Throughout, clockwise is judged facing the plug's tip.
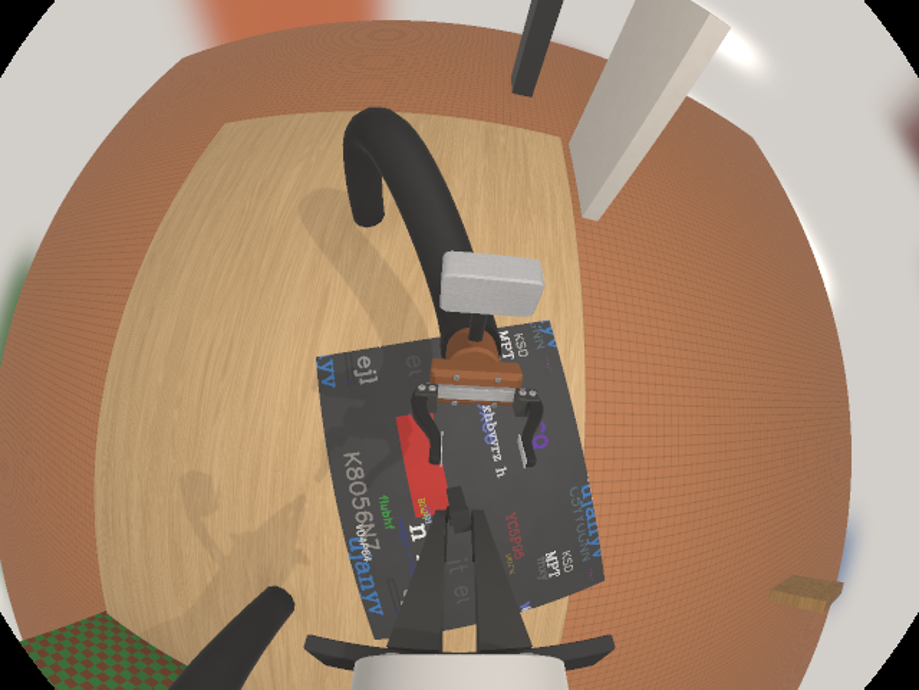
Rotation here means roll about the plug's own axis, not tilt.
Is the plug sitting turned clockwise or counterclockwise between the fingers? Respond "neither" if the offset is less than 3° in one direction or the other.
clockwise
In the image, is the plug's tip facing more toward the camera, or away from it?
away
